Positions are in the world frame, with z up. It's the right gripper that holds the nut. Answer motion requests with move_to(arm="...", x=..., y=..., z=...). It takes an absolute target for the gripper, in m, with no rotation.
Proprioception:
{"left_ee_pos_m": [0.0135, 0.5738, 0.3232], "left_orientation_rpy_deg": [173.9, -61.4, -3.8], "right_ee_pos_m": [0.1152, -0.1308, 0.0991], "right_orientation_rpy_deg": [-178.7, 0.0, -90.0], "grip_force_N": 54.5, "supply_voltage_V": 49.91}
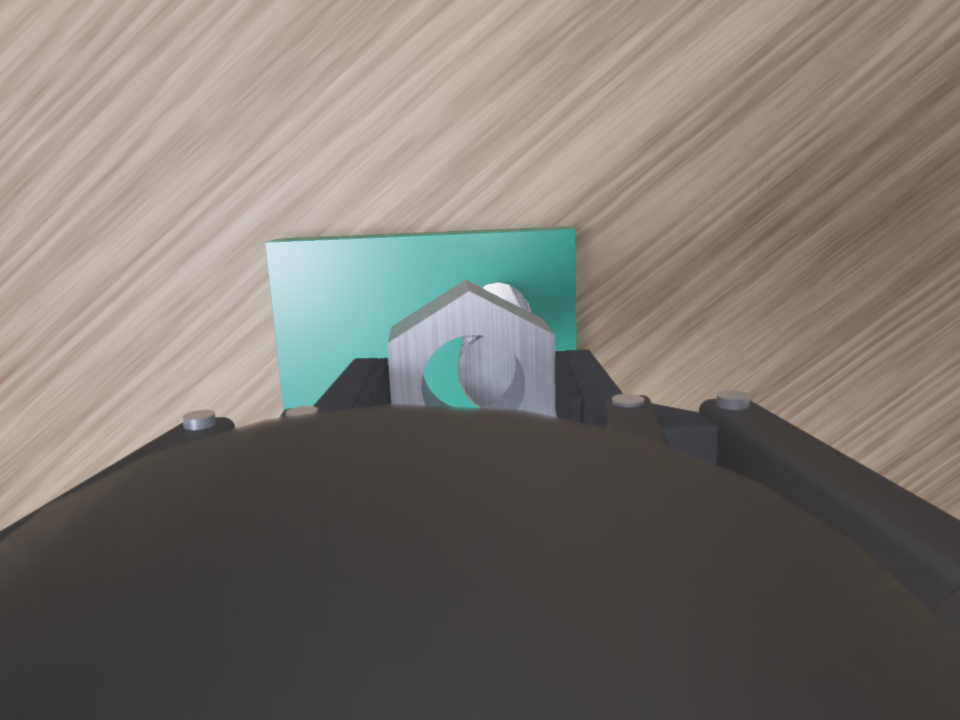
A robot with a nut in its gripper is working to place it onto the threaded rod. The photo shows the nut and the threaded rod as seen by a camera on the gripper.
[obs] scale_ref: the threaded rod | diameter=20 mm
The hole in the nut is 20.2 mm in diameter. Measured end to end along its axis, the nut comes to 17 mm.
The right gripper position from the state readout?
[0.1152, -0.1308, 0.0991]

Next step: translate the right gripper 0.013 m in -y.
move_to(arm="right", x=0.1152, y=-0.1438, z=0.0991)
